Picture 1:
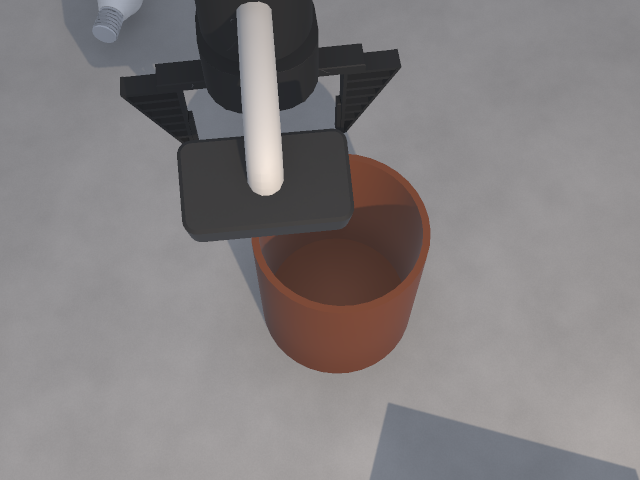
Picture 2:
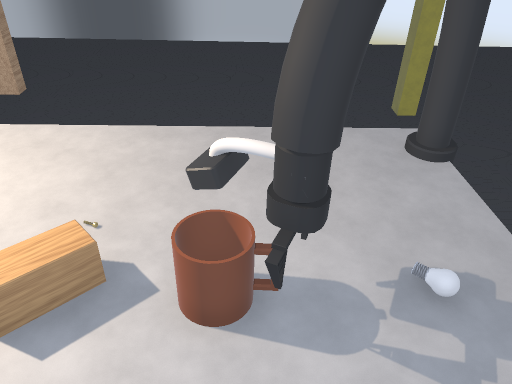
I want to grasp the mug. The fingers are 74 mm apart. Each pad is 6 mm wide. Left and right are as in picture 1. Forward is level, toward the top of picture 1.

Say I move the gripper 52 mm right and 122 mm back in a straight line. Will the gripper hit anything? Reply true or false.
true
